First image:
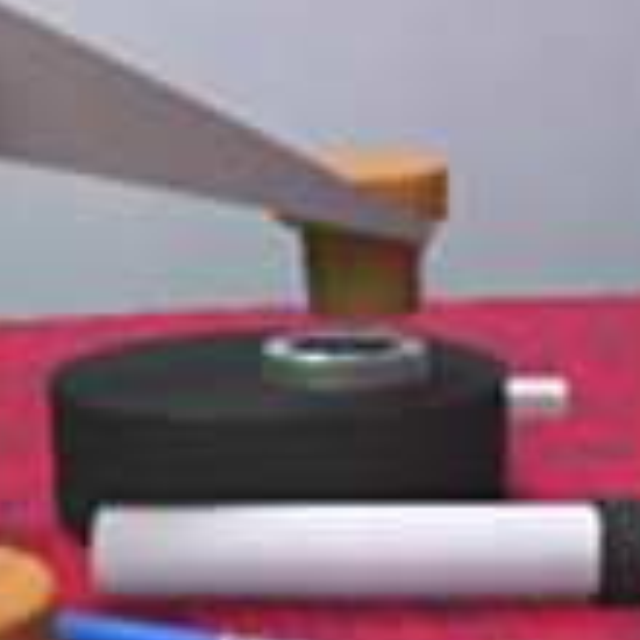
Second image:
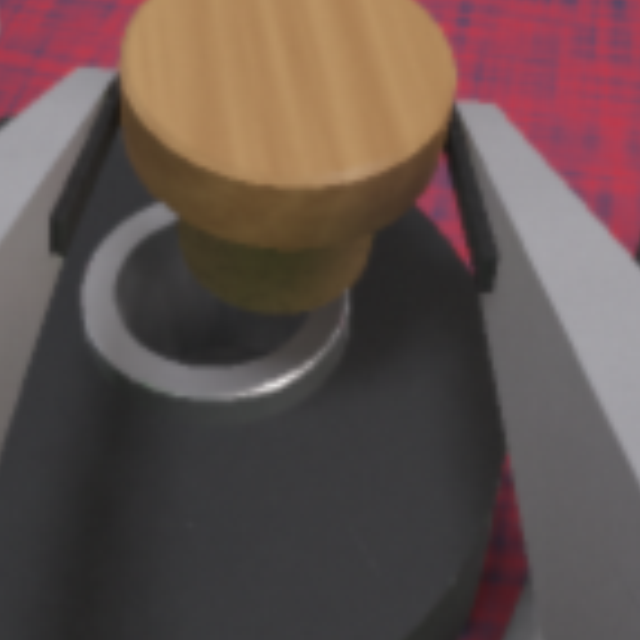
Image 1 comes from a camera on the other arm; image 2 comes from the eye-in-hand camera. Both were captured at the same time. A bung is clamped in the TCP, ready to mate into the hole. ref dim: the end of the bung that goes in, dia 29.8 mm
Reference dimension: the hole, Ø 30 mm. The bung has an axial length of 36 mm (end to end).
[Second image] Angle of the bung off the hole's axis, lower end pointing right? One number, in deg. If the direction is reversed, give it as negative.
-4

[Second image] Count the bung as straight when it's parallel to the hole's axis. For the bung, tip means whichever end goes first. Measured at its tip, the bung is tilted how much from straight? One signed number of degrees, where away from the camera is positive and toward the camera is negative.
+4°

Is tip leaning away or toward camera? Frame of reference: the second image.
away

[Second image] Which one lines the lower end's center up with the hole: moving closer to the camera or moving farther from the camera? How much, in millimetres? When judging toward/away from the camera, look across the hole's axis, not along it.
closer, 0.3 mm

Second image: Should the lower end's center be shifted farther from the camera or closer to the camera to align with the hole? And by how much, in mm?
closer, 0.3 mm

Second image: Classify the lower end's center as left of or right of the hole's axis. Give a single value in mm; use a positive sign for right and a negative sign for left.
+9.3

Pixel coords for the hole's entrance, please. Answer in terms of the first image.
(343, 345)

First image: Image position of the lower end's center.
(364, 309)

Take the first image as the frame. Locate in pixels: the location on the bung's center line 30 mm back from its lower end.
(360, 188)

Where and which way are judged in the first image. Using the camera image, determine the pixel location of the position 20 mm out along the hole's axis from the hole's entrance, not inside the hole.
(342, 266)

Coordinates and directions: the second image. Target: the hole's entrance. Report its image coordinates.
(214, 287)

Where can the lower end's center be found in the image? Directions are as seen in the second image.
(274, 236)

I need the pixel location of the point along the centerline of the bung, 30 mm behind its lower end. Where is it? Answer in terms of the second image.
(286, 87)

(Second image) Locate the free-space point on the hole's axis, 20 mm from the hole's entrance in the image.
(204, 194)

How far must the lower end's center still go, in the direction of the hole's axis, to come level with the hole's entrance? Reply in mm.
10.2 mm

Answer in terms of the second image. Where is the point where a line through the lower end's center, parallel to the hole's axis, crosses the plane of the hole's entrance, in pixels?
(276, 281)

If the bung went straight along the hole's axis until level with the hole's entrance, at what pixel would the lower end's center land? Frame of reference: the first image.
(364, 350)
